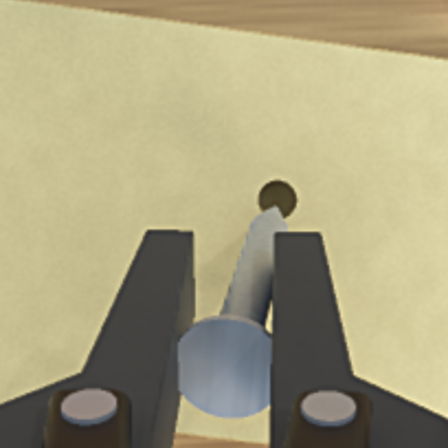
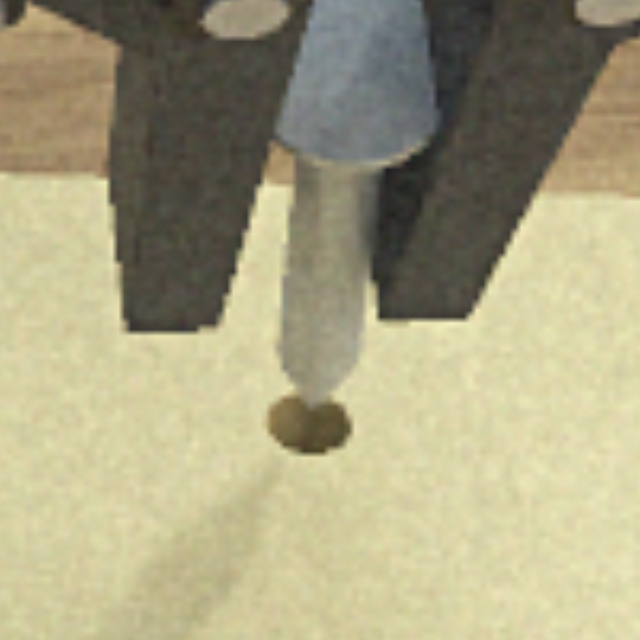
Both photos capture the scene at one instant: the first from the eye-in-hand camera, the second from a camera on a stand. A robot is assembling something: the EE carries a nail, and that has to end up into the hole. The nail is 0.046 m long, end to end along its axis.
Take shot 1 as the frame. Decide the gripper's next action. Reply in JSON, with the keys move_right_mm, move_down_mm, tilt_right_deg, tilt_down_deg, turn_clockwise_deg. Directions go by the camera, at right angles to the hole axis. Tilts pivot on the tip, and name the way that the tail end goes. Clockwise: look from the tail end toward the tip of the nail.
{"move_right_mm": 0.3, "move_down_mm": -1.2, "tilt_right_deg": 6, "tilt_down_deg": -19, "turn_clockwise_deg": 0}
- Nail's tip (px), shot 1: (275, 208)
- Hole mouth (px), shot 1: (277, 199)
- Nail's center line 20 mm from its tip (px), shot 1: (258, 266)
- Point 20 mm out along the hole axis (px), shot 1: (277, 205)
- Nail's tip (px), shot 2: (311, 403)
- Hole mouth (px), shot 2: (308, 423)
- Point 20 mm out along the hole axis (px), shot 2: (340, 207)
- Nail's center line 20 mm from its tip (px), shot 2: (327, 270)
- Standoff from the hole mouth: 3.2 mm
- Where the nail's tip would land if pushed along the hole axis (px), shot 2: (307, 435)
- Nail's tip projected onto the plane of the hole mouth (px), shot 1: (275, 207)
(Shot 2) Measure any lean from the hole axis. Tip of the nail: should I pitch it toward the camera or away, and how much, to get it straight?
Toward, 20°
